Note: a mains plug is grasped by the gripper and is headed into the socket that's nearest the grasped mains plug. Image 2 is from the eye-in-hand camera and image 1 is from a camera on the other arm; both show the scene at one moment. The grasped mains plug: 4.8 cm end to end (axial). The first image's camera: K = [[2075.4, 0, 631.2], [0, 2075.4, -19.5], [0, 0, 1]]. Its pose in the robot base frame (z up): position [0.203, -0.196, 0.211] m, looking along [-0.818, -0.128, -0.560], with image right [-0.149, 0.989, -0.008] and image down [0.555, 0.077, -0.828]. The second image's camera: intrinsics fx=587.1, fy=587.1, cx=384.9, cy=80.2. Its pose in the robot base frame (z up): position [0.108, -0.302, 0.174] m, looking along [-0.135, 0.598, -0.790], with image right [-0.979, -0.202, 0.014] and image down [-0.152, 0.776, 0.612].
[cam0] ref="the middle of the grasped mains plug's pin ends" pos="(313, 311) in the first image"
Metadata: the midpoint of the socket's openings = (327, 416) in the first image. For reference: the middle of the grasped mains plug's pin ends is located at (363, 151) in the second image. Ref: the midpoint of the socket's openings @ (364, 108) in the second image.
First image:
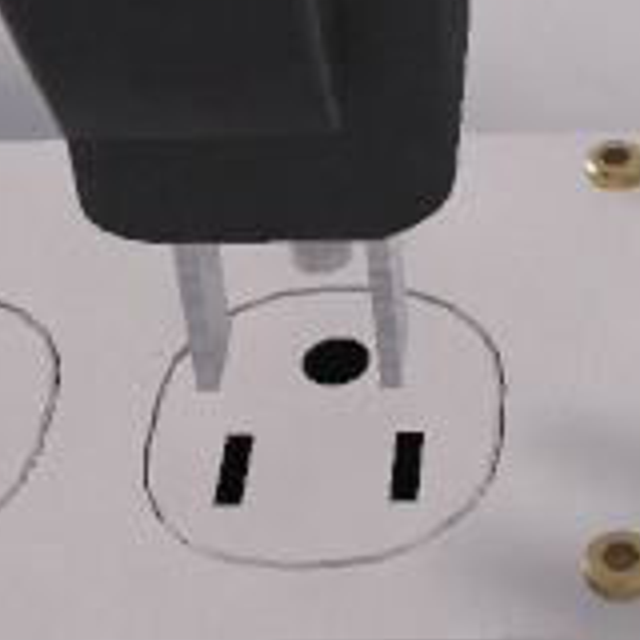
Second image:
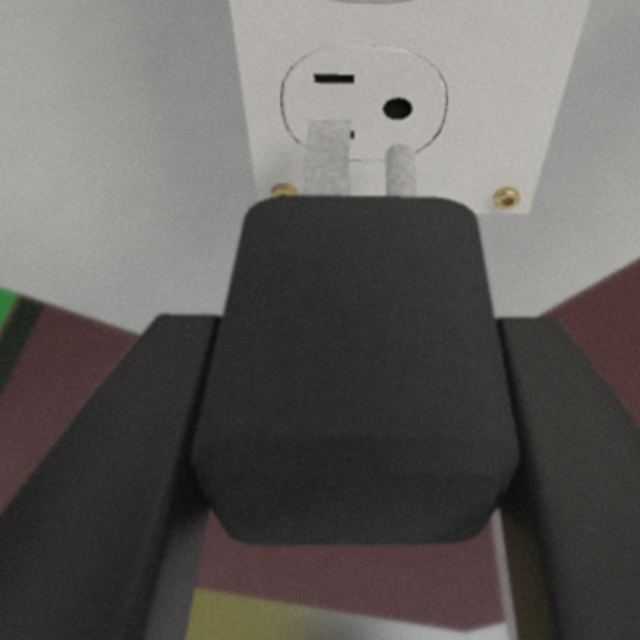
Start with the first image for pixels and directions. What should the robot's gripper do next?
It's lined up and straight, so guide it straight in.
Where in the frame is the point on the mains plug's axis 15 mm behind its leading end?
(293, 150)
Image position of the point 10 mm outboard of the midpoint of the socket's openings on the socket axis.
(315, 319)
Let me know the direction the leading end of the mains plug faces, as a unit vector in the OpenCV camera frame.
[0.01, 0.83, 0.56]
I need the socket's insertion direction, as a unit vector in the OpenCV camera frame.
[0.01, 0.83, 0.56]
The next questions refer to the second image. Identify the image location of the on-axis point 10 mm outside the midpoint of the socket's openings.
(363, 148)
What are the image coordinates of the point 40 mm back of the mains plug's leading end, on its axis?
(357, 418)
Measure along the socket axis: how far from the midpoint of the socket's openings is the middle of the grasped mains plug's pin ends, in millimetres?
11 mm
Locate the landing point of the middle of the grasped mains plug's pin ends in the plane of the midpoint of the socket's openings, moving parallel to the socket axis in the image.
(364, 108)
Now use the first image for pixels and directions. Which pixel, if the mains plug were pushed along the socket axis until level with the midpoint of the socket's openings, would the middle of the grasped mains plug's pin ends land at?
(327, 416)
